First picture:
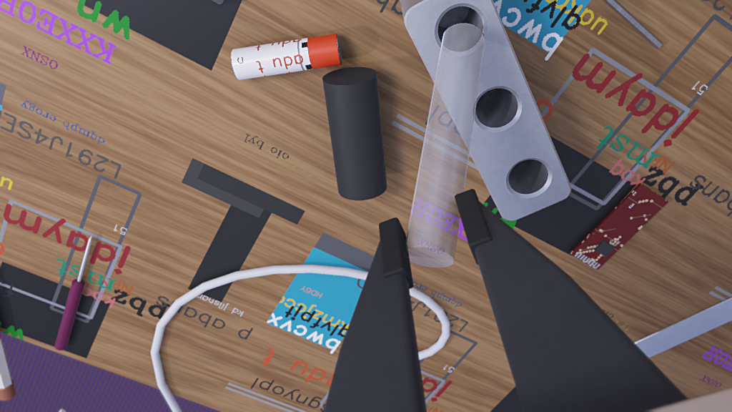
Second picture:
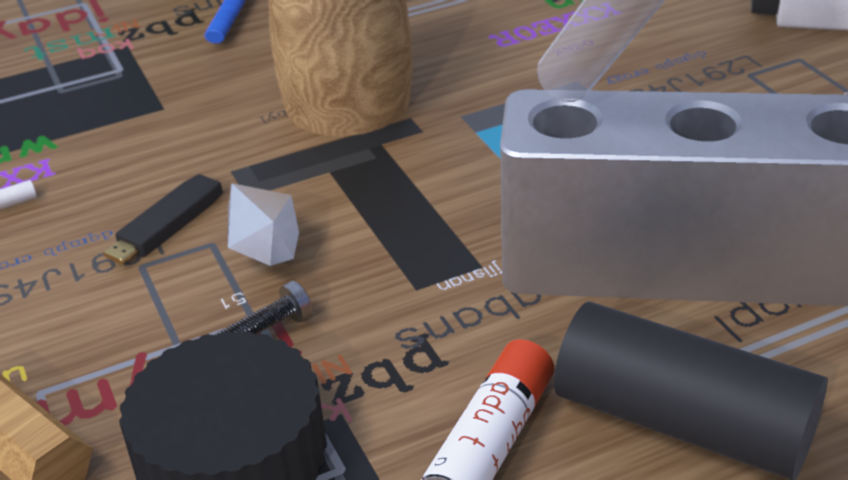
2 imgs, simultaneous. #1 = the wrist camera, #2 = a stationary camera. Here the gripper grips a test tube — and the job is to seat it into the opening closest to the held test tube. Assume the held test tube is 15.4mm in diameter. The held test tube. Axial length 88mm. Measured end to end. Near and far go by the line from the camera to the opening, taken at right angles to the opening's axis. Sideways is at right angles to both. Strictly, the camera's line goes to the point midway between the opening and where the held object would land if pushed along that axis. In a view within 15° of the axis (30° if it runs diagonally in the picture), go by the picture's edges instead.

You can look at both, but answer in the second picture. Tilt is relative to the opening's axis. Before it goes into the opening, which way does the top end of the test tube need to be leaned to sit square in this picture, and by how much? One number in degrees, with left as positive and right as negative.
22°
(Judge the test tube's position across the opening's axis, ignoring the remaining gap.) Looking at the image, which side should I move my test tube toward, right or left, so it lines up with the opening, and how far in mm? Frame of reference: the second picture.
Right, 0.9 mm
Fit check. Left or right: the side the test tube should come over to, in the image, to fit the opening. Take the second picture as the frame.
Right
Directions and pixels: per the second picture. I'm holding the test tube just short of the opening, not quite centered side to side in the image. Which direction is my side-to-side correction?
Rightward.
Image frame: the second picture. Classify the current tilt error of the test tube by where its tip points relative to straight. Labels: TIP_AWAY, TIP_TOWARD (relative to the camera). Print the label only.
TIP_AWAY
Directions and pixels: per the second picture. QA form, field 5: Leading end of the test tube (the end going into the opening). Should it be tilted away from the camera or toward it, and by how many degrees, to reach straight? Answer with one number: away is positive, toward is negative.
-27°
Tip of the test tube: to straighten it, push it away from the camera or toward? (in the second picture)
Toward
